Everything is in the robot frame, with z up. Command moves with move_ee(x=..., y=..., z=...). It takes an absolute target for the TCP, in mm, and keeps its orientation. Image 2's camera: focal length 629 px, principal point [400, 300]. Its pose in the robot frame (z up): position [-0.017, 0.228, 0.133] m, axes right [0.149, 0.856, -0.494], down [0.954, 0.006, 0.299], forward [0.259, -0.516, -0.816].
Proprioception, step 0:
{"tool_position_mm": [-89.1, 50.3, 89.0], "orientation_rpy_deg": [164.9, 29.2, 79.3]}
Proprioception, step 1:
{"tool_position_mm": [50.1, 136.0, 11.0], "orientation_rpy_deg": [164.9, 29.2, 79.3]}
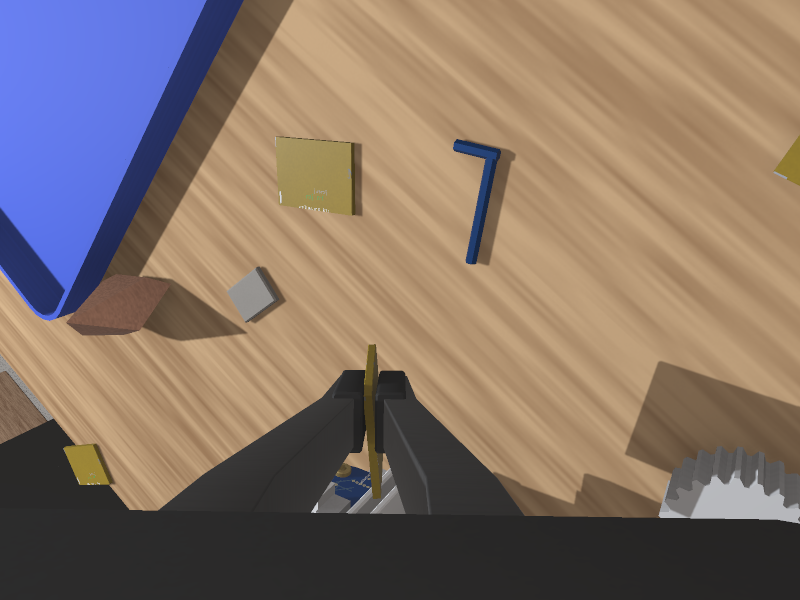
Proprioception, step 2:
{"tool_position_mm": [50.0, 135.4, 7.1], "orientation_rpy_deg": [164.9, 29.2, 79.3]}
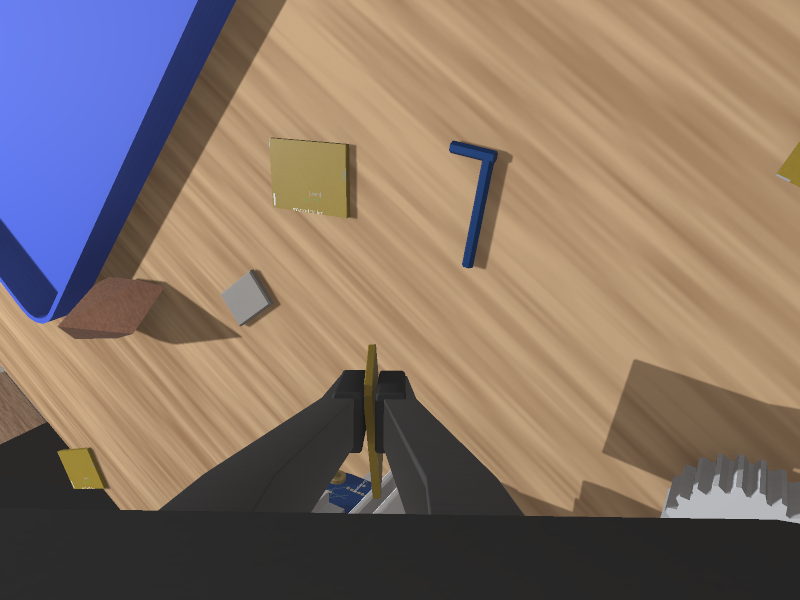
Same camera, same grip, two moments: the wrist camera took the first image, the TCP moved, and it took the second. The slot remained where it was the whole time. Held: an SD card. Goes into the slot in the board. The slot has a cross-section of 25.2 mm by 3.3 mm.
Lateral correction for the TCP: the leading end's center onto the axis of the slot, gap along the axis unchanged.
move_ee(x=49.9, y=135.1, z=7.4)
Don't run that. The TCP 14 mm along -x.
move_ee(x=36.0, y=135.4, z=7.1)
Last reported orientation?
[164.9, 29.2, 79.3]
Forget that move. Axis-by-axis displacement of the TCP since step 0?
[139.1, 85.1, -81.9]
